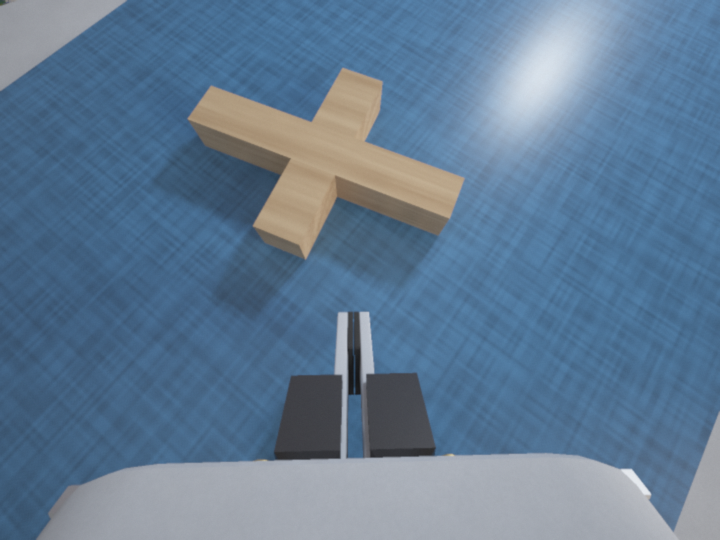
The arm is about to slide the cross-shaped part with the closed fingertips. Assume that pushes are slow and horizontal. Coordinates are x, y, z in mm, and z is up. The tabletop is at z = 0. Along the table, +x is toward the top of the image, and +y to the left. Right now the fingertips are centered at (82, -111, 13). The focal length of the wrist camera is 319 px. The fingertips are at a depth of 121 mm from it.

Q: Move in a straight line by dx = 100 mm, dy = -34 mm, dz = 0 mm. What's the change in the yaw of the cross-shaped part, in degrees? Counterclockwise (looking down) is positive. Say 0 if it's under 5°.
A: 43
